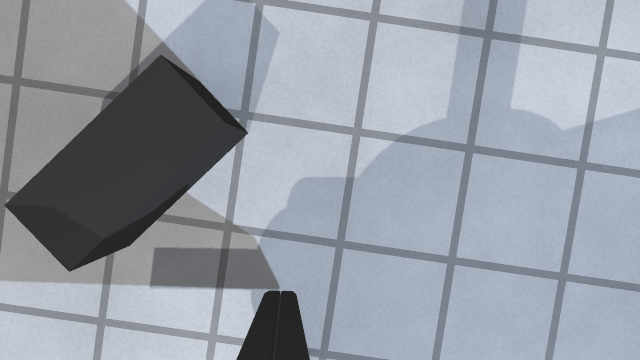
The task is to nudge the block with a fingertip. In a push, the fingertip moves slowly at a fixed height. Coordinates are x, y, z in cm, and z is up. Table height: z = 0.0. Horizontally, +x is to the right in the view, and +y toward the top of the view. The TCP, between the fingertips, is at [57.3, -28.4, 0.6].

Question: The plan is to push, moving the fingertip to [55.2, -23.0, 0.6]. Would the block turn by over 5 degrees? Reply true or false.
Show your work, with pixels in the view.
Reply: The push goes from [281, 298] to [203, 98].
In the view, it goes mostly up.
The center of mass is at [142, 164]. Projected to the push's height, it's at [155, 164].
The push's line passes right of the center of mass.
Pushing up, right of the center of mass, turns it counterclockwise.
Answer: true
